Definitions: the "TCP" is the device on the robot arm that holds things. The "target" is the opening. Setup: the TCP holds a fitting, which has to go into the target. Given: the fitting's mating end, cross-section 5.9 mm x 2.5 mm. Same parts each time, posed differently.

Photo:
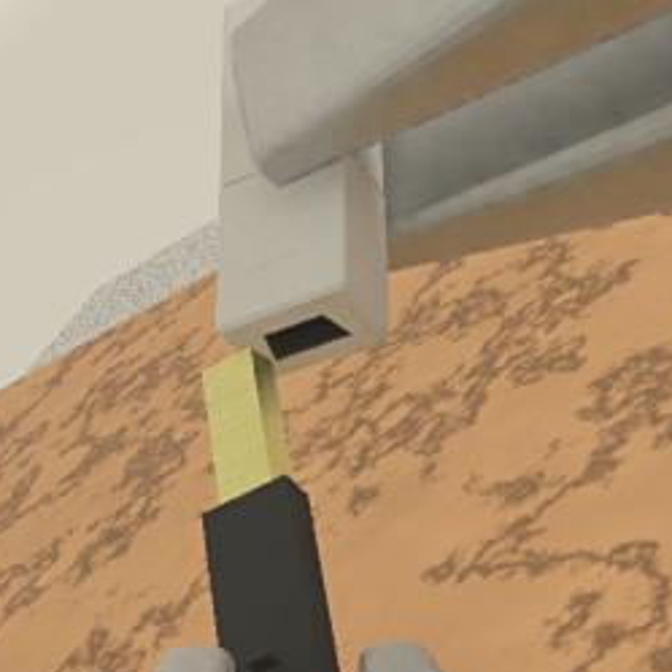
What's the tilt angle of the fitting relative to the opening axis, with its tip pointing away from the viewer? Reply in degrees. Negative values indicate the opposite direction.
6

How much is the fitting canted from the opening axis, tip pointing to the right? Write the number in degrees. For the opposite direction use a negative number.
-7

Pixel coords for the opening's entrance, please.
(303, 336)

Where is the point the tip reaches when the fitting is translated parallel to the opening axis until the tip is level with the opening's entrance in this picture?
(234, 349)

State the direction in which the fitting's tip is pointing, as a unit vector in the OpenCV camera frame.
[-0.13, -0.82, 0.56]

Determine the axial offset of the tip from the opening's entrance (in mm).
2 mm

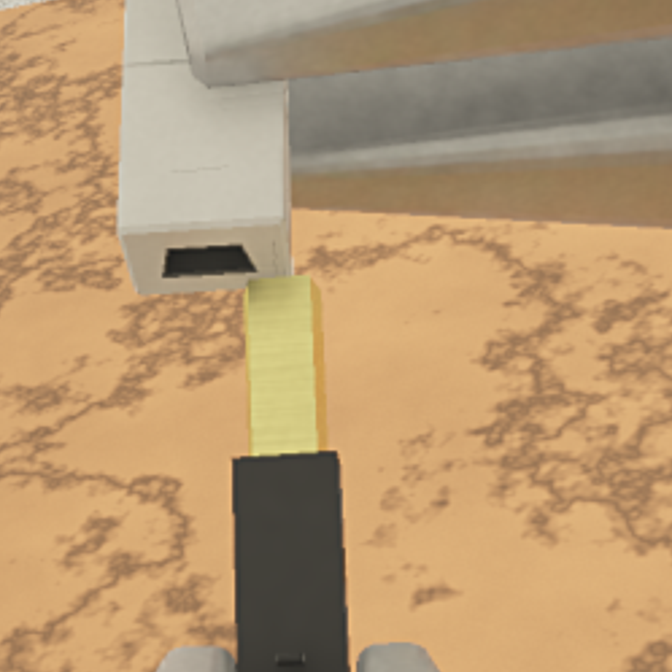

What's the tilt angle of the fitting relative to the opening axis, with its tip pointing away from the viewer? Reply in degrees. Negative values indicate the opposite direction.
-9

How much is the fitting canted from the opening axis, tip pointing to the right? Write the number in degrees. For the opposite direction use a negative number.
-1

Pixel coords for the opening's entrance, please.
(207, 261)

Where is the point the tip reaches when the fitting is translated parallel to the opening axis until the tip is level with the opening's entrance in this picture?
(280, 280)

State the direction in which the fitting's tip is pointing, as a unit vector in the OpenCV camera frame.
[-0.03, -0.96, 0.27]

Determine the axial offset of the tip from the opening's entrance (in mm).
0 mm

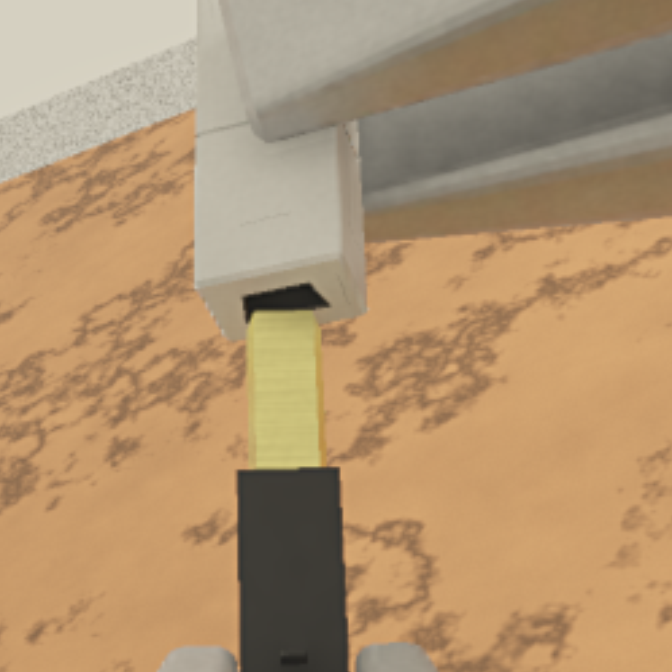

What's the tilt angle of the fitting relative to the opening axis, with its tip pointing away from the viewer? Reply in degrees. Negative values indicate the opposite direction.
-2

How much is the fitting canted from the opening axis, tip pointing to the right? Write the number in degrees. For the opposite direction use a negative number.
0

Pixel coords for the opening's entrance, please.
(282, 302)

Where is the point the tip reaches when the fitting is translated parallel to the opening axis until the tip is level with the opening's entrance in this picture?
(282, 304)

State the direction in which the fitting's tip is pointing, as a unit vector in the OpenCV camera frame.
[-0.02, -0.91, 0.42]

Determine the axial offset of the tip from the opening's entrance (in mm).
2 mm

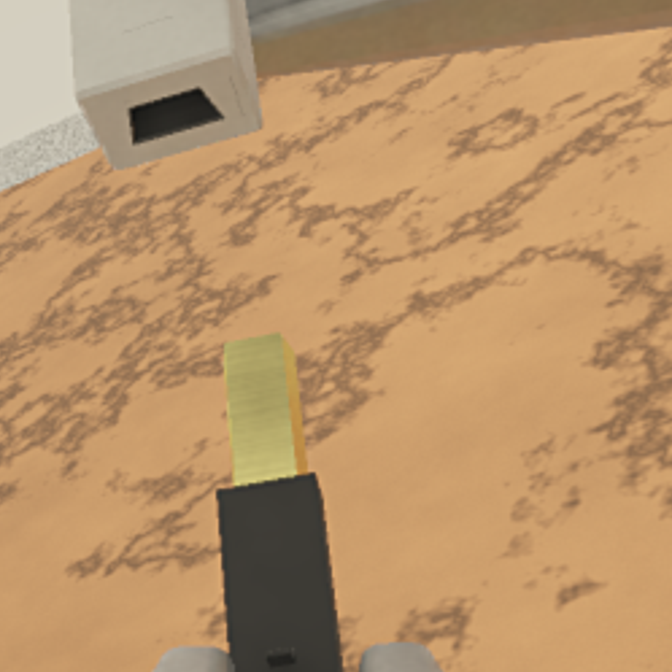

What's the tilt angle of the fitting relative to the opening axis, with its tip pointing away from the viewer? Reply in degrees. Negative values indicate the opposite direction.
1

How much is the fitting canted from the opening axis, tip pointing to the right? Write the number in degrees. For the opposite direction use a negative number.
2

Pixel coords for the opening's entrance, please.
(171, 115)

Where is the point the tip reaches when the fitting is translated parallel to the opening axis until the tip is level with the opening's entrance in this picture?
(244, 264)

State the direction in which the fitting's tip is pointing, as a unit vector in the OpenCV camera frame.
[-0.08, -0.86, 0.51]

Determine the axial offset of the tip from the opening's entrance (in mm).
9 mm

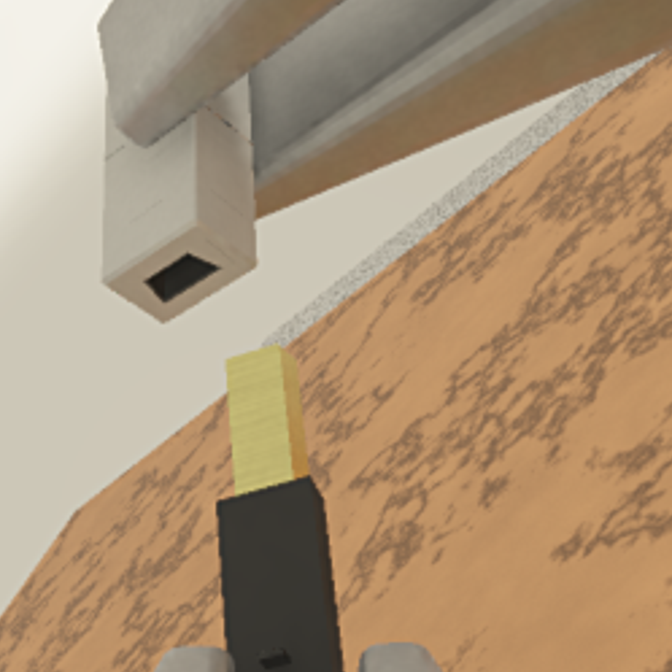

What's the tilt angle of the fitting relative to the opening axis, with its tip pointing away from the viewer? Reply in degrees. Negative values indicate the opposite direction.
3

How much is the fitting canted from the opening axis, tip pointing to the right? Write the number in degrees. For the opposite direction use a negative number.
-2

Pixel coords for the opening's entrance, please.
(179, 276)

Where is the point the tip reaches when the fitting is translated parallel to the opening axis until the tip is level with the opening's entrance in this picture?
(251, 225)

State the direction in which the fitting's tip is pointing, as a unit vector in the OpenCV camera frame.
[-0.07, -0.83, 0.55]

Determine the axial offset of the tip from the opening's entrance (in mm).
15 mm

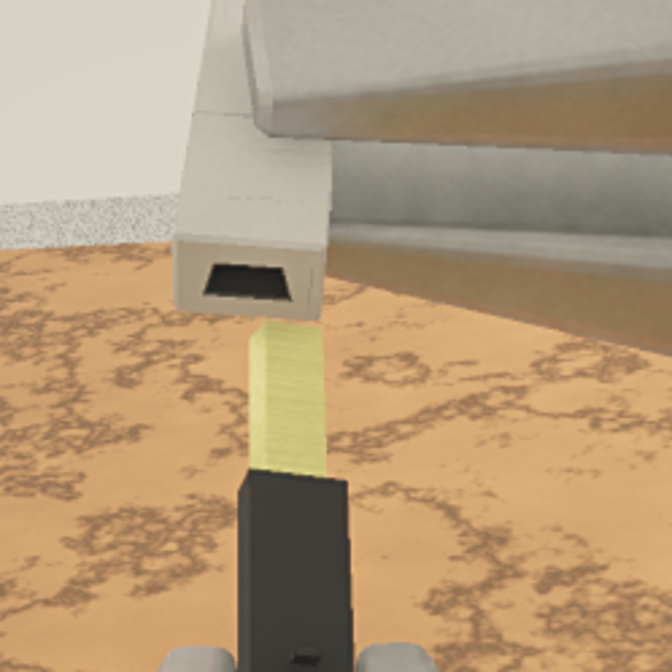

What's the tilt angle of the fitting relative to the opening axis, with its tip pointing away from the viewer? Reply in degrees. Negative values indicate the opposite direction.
-8

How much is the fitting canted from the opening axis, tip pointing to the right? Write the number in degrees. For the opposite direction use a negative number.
-5

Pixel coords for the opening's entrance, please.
(247, 281)

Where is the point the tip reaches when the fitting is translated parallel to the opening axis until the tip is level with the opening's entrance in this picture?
(292, 306)

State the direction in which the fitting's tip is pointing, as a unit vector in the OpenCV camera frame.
[-0.01, -0.88, 0.47]

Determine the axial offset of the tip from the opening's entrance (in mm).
3 mm

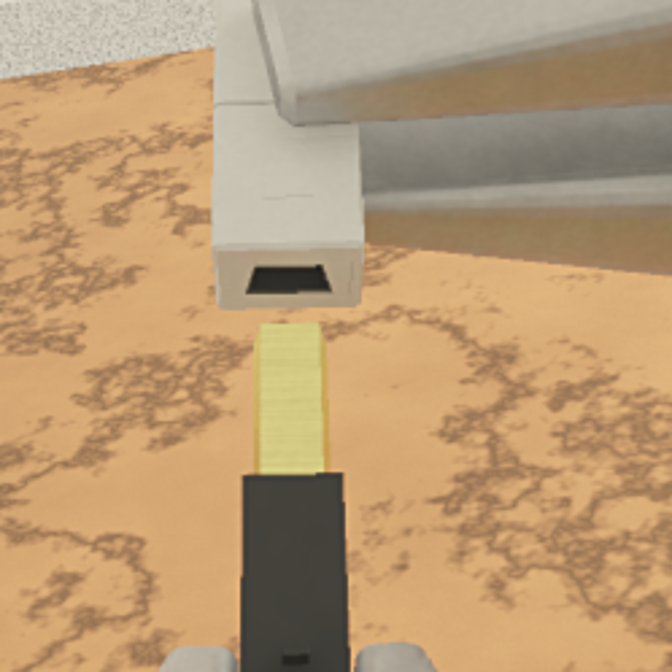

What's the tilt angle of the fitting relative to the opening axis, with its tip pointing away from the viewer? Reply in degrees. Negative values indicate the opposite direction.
0

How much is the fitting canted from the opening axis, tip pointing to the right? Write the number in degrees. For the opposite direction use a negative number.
0

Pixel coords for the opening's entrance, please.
(288, 279)

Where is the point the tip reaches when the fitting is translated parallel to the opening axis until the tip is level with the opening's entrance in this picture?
(288, 279)

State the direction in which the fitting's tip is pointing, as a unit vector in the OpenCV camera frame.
[-0.01, -0.88, 0.47]

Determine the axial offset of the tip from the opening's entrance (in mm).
5 mm

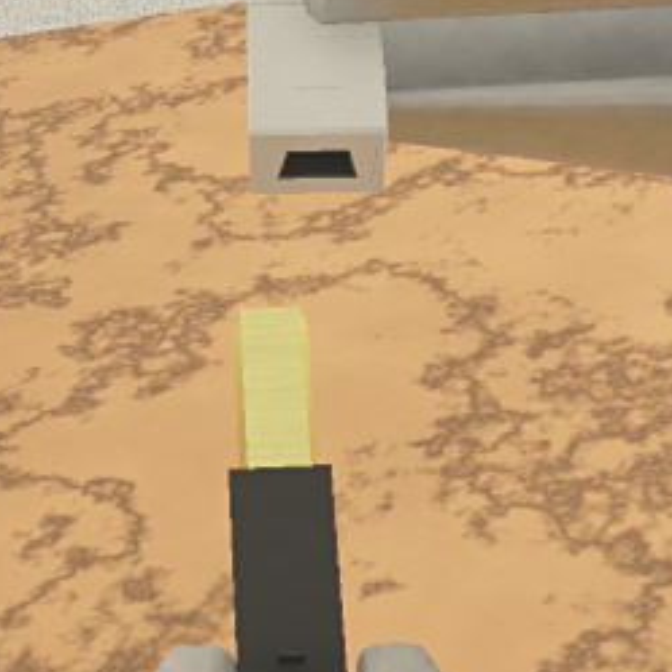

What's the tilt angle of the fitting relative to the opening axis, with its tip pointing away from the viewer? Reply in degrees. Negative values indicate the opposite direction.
-3

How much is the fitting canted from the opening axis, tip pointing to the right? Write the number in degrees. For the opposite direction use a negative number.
-2

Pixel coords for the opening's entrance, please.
(317, 164)

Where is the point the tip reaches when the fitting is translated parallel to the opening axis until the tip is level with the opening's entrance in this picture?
(265, 111)

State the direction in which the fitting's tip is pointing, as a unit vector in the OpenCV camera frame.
[-0.05, -0.91, 0.41]

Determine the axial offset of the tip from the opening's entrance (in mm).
21 mm
